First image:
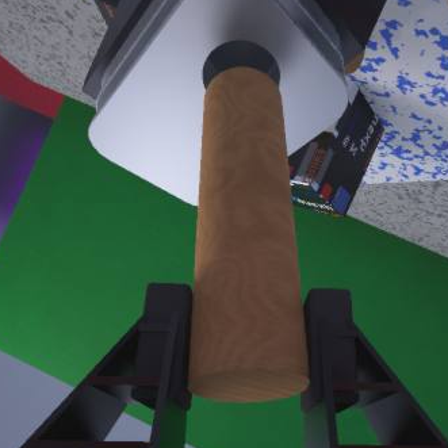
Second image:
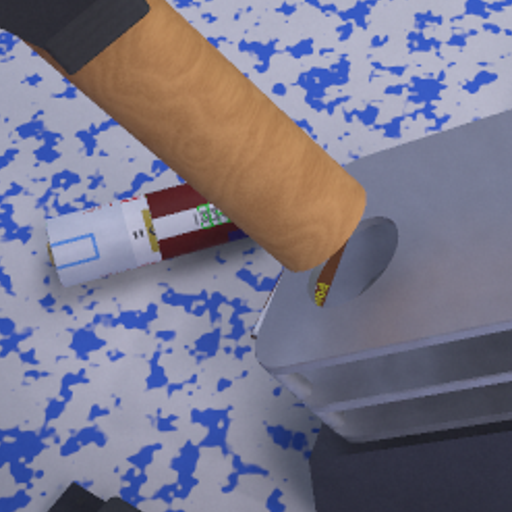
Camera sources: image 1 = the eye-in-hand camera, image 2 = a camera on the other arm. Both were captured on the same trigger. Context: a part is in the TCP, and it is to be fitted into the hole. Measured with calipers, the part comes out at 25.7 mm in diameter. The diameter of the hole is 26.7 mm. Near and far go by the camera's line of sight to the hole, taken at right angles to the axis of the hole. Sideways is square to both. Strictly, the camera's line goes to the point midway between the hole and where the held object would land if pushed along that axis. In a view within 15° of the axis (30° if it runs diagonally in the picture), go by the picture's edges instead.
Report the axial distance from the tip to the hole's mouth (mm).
11.8 mm
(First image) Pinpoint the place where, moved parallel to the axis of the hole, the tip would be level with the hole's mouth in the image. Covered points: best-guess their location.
(243, 82)
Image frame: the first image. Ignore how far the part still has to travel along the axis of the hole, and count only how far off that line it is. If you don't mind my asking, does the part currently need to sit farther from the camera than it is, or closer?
closer
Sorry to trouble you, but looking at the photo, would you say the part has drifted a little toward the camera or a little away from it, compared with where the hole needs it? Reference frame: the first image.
away
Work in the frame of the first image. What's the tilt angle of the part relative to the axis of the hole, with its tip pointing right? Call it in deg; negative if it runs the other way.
-1
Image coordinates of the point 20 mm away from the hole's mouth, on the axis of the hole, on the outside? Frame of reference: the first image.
(240, 120)
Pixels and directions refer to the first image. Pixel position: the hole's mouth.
(241, 79)
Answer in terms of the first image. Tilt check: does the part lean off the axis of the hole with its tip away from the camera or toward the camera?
away
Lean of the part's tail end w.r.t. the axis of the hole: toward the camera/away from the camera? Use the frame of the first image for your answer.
toward
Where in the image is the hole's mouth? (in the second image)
(352, 261)
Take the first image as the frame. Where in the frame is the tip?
(243, 105)
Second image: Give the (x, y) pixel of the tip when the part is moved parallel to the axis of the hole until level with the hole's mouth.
(354, 257)
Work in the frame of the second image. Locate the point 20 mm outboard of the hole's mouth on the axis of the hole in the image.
(299, 207)
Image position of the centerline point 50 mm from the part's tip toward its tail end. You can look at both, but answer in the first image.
(246, 224)
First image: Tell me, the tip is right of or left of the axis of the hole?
right
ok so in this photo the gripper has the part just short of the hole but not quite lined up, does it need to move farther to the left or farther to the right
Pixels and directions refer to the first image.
farther to the left
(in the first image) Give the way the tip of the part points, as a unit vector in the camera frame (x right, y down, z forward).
[-0.05, -0.87, 0.49]
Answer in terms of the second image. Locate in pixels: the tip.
(323, 226)
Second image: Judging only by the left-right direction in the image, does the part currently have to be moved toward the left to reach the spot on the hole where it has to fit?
Yes
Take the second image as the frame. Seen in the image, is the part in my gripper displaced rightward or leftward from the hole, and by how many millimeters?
Rightward, 0.9 mm
